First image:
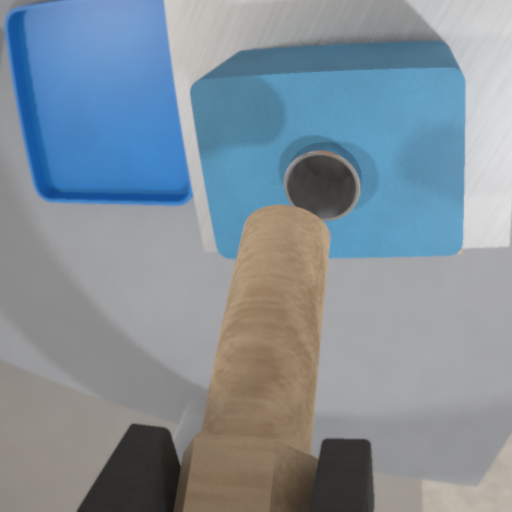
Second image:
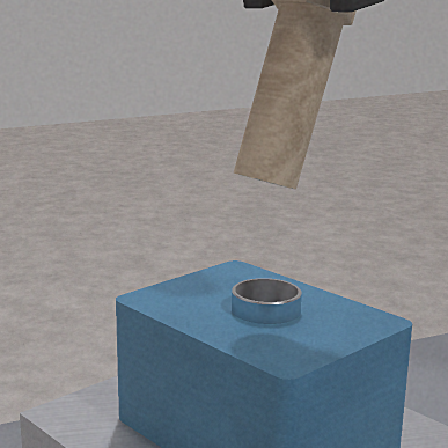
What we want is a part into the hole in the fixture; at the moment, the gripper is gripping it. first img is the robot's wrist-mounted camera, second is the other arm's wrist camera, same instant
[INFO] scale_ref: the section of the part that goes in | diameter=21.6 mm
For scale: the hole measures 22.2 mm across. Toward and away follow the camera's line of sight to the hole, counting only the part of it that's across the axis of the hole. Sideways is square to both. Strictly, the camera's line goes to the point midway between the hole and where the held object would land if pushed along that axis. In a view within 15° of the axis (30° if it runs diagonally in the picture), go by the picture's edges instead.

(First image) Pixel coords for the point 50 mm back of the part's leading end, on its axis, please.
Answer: [257, 427]
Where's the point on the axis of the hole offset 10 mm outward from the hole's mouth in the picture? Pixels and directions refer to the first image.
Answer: [317, 201]
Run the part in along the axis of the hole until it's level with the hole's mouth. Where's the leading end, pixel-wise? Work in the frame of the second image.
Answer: [260, 296]
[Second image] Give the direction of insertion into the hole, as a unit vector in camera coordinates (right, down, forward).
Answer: [0.02, 0.94, 0.33]
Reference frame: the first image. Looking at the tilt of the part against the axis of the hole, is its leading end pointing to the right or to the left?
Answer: Left
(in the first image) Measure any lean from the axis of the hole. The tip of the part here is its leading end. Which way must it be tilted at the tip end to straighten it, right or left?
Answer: right
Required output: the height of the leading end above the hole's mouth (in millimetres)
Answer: 41.6 mm
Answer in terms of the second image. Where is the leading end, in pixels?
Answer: [264, 181]
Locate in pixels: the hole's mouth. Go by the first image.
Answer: [321, 187]
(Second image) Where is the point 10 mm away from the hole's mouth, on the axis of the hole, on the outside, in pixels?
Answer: [267, 263]
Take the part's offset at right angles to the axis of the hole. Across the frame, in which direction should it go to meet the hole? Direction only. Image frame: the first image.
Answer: right
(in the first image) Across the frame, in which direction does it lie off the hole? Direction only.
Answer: left
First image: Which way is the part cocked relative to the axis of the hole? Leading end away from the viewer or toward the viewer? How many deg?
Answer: Toward, 19°
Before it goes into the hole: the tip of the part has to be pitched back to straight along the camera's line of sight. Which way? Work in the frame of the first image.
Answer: Away from the lens
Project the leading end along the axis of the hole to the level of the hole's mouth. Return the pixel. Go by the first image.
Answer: [310, 170]
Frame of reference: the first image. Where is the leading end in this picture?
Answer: [286, 235]
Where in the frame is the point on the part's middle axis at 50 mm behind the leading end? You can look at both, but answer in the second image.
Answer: [306, 32]
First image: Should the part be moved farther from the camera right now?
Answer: Yes
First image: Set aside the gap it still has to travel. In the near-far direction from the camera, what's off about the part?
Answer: It's too near the camera.
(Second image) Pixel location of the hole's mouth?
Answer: [266, 290]
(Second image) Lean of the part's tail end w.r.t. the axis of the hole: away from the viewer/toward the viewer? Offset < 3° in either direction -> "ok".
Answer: Away
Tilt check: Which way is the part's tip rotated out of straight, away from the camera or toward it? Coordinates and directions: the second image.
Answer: The tip is rotated 15° toward the camera.
